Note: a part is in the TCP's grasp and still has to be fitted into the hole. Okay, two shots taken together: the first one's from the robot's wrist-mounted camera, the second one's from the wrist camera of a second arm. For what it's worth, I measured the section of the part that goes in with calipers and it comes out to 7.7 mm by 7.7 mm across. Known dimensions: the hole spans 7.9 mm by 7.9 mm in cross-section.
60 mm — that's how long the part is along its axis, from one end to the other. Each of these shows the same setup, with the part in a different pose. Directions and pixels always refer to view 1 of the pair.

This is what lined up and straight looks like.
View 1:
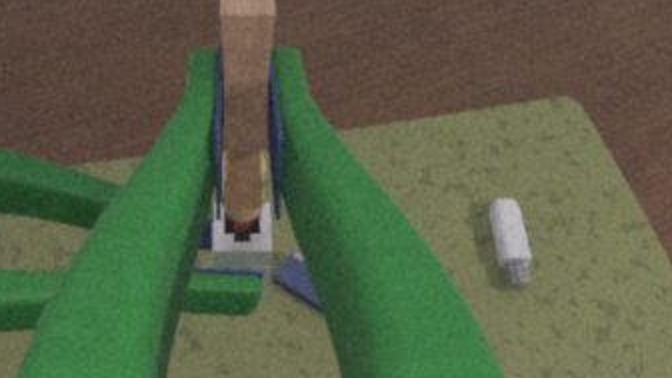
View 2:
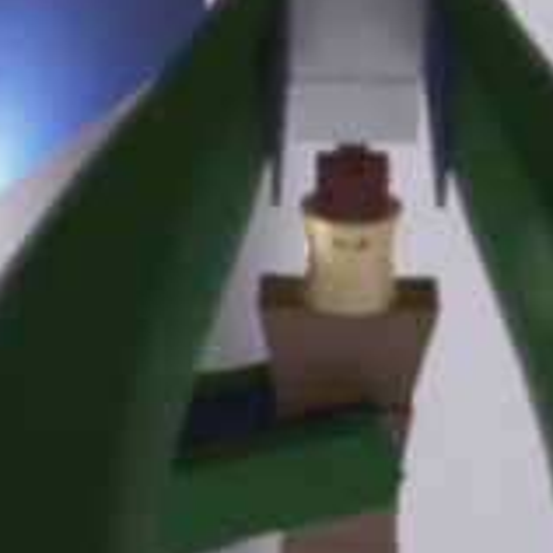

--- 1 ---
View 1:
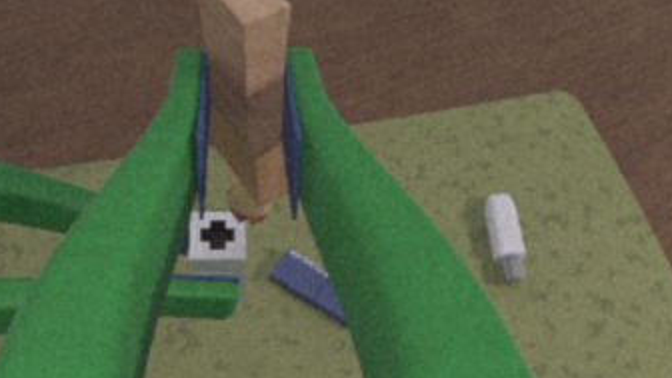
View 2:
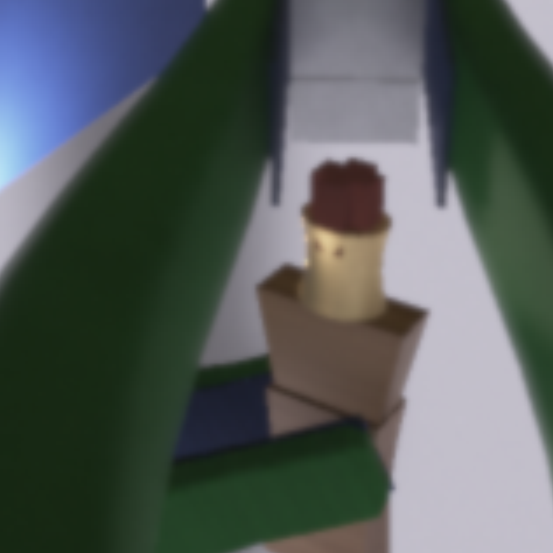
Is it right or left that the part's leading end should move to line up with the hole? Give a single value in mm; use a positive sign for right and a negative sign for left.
-7
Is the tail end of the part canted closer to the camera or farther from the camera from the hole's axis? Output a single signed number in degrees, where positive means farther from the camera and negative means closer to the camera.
-1
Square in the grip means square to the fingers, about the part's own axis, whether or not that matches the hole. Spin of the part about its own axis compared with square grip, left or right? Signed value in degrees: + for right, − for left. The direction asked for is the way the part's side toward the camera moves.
+30
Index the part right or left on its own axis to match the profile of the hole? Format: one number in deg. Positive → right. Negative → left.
-30

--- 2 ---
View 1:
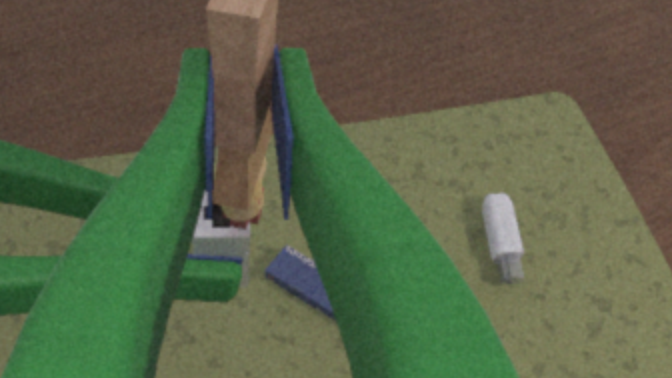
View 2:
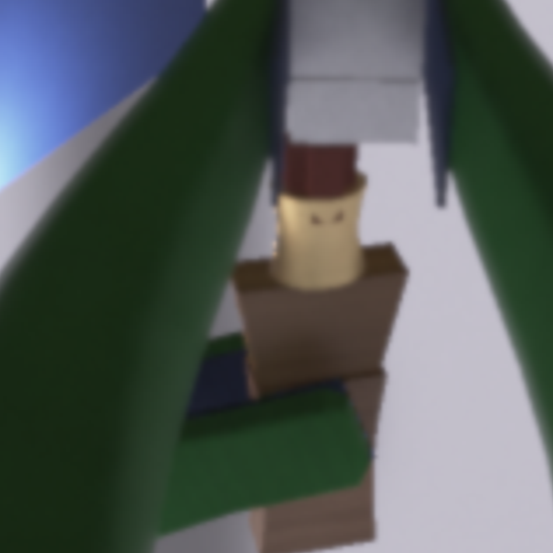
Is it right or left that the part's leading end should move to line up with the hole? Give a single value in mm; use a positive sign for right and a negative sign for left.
-5
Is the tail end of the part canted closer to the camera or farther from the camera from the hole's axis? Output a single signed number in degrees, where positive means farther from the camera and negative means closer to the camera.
0
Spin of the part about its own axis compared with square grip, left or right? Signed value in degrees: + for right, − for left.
-15
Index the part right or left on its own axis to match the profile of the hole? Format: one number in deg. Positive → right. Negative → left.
+15

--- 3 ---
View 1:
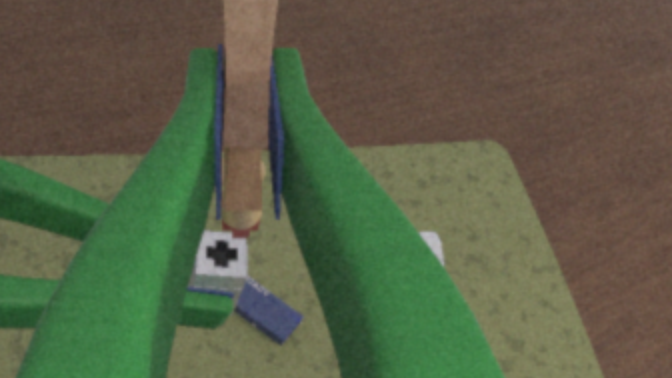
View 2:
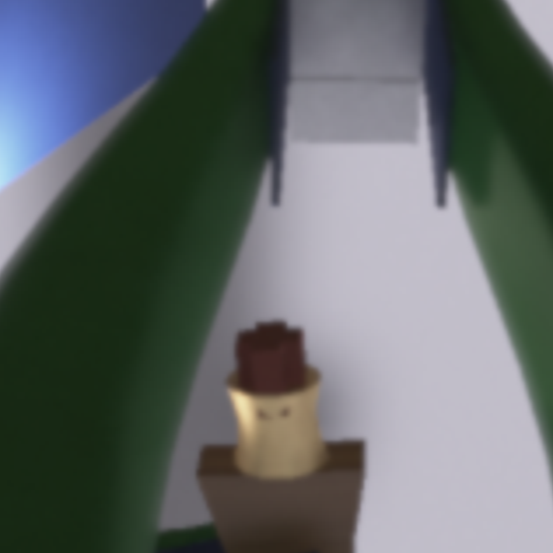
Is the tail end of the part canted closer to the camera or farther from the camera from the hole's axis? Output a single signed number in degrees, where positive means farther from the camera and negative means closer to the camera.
+3
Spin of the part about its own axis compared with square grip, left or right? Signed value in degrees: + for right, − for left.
0
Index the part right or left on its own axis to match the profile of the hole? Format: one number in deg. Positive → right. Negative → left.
0

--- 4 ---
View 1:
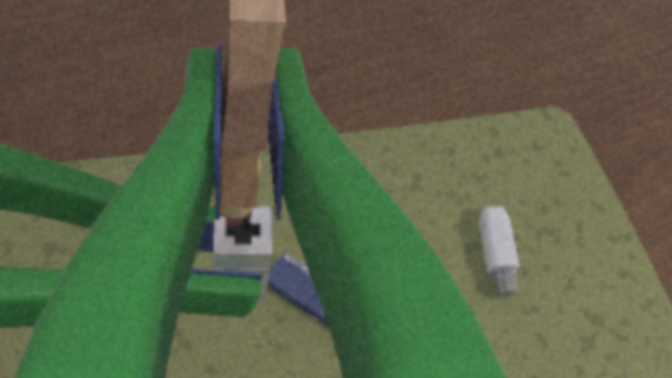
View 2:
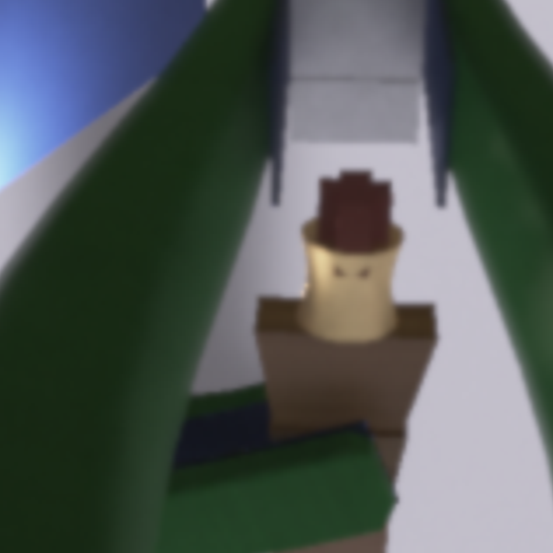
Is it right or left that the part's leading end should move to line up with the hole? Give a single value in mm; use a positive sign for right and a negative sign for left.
+2
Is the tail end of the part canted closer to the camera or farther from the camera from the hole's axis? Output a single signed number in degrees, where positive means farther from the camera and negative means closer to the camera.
-2
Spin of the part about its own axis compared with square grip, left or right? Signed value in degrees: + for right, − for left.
0
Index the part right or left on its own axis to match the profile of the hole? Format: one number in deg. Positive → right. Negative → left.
-1

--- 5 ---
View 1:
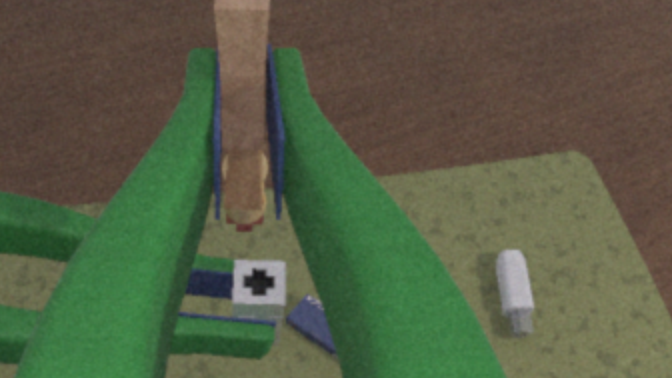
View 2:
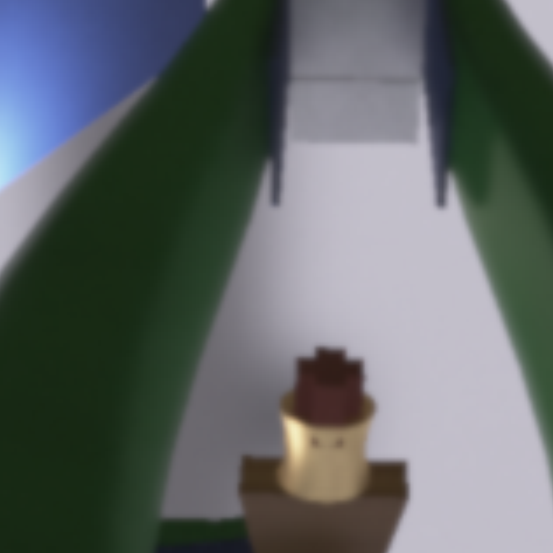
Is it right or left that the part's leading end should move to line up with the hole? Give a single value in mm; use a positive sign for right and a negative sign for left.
+4
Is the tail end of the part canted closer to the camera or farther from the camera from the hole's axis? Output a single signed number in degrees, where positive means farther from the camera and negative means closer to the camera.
-1
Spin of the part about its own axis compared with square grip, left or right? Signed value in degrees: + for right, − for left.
-3
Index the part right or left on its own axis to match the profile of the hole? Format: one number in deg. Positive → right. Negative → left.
0
